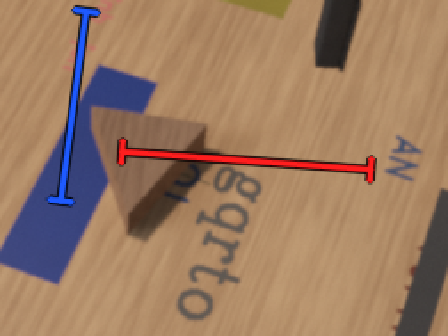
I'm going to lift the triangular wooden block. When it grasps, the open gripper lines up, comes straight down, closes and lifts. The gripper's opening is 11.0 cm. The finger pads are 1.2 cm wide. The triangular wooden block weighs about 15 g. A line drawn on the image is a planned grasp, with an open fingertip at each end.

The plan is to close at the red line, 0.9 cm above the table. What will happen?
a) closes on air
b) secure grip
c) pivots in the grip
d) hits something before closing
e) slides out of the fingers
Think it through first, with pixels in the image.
Open fingertips: (122, 151) and (370, 169)
Way in: a finger hits the triangular wooden block at (118, 151).
Answer: d
